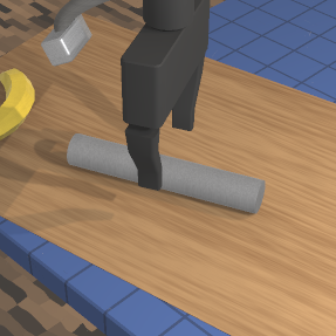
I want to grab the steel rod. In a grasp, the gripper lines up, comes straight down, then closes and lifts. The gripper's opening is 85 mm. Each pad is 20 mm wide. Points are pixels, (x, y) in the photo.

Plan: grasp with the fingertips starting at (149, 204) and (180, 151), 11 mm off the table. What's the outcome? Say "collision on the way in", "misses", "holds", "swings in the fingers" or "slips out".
holds
